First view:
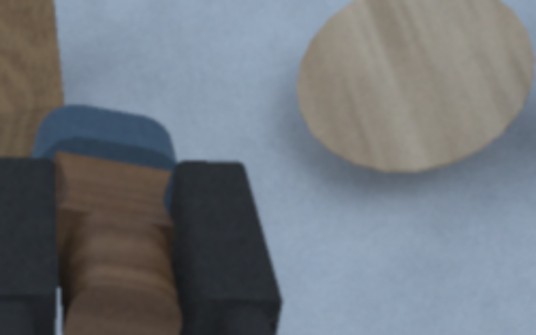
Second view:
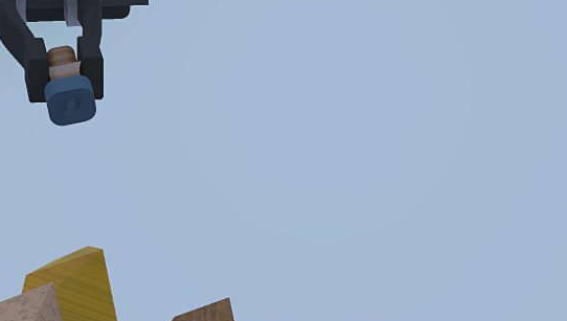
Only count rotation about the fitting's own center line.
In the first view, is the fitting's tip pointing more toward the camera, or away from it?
away
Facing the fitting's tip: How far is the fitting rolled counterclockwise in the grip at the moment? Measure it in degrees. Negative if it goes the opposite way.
10
